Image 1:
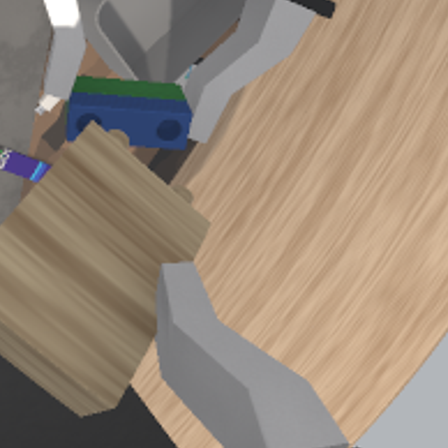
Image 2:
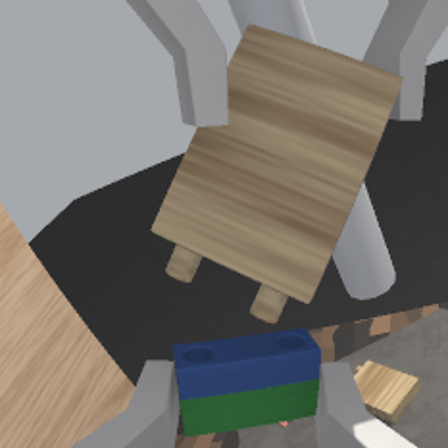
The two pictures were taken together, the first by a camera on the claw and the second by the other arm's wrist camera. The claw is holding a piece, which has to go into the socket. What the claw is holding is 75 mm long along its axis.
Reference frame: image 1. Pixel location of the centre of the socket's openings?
x=129, y=128

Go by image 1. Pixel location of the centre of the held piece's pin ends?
x=150, y=166

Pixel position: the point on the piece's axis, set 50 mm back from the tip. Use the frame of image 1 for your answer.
x=73, y=281

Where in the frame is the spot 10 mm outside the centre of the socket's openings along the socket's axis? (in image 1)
x=133, y=144

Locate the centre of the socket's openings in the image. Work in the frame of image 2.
x=245, y=347

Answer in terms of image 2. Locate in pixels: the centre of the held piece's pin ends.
x=219, y=297

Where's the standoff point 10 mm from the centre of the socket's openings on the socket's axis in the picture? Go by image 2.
x=244, y=315

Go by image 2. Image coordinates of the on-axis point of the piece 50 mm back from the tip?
x=292, y=133

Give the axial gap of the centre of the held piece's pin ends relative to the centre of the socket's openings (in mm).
13.8 mm

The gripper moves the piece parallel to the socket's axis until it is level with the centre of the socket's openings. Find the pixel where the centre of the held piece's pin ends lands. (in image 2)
x=221, y=341

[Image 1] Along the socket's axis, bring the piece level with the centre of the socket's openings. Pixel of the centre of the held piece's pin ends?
x=144, y=143

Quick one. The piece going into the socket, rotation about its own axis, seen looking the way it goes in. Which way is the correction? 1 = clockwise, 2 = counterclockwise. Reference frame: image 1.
2

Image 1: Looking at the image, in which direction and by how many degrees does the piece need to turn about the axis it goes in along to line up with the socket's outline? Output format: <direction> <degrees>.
counterclockwise 27.2

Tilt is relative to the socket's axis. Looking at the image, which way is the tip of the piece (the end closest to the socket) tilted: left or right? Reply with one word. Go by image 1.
right

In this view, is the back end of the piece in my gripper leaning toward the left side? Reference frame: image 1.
Yes

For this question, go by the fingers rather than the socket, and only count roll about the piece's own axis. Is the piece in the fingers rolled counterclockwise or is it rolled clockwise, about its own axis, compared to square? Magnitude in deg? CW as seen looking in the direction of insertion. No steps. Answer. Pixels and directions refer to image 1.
clockwise, 29.4 deg

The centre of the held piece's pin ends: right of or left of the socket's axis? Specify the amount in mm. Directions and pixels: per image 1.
right, 3.6 mm

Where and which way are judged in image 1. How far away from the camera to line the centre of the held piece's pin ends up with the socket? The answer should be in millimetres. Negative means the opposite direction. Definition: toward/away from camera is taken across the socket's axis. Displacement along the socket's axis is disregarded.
-7.0

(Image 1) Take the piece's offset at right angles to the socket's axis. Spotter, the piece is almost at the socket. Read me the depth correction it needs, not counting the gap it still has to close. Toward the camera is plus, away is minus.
+7.0 mm
